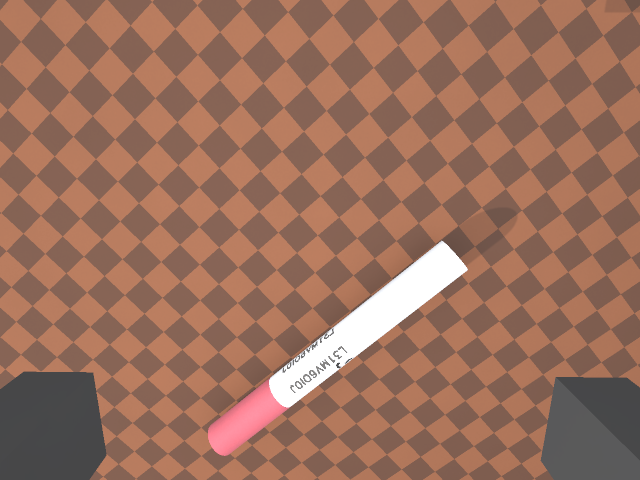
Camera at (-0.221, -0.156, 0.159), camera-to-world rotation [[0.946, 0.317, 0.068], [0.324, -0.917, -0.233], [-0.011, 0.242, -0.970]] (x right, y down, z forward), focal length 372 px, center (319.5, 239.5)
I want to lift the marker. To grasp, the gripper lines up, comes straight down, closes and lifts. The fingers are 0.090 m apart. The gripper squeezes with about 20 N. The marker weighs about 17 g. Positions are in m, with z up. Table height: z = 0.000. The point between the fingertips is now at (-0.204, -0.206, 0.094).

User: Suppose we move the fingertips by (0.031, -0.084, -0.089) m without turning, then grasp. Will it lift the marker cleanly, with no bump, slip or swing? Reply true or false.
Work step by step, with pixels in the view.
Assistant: Open fingertips: (237, 442) and (419, 445)
Their height above the table: 0.005 m
Way in: a finger hits the marker at (224, 445).
Answer: false

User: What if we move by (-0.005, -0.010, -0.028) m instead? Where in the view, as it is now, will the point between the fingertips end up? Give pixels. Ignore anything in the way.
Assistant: (295, 367)
